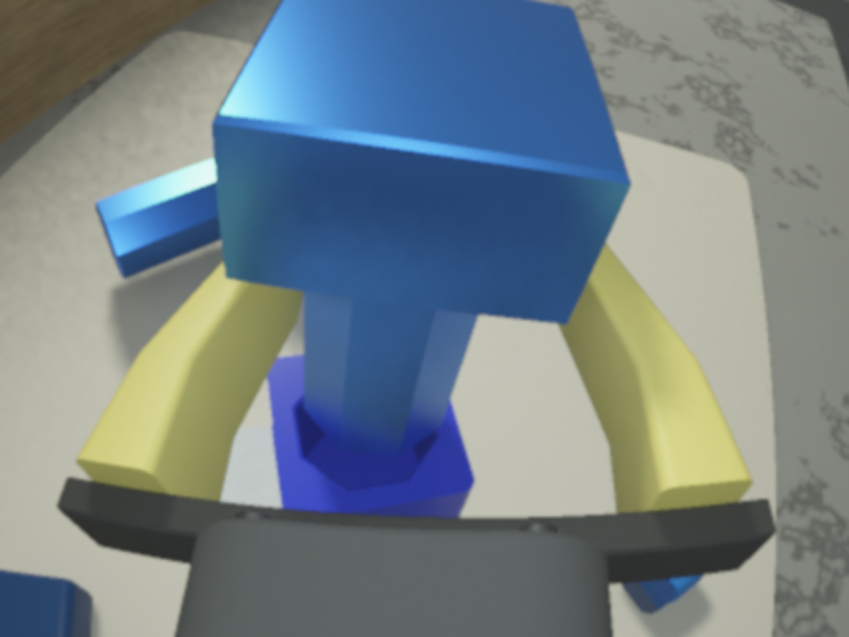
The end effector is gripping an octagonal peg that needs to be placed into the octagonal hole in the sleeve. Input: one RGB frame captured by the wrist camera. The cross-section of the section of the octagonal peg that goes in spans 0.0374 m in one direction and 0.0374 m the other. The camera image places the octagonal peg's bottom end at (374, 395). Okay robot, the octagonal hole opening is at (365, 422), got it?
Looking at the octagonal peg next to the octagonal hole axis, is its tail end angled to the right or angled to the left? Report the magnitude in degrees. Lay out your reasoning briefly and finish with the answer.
Tip at (374, 395)
50 mm back along its center line: (394, 277)
If it were straight, that would be at (383, 279)
The difference has a component of 10.8 px to the right
At about 4.58 px/mm, that's 10.8 / 4.58 = 2.4 mm
Its tail end leans asin(2.4 / 50) = 3° that way, so its tip points to the left
Final answer: right, 3°

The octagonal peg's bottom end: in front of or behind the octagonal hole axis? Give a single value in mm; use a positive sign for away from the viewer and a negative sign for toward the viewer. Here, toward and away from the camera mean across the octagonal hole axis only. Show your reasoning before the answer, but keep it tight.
Tip at (374, 395), octagonal hole at (365, 422)
Gap along the axis ≈ 8.7 mm
Pushed straight in, it lands at (373, 410)
Its miss has a component of 12.9 px away from the viewer
Scale that way ≈ 3.02 px/mm
Offset = 12.9 / 3.02 = 4.3 mm
Final answer: 4.3

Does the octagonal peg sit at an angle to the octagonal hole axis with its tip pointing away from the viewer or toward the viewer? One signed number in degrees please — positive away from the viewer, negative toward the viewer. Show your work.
If it were straight, the octagonal peg would be seen about 30° from end-on
It's seen about 31° from end-on
Its tail end leans 31 - 30 = 1° away from the viewer, so its tip points toward the viewer
Final answer: -1

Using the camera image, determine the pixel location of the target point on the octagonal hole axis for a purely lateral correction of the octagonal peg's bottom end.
(365, 408)
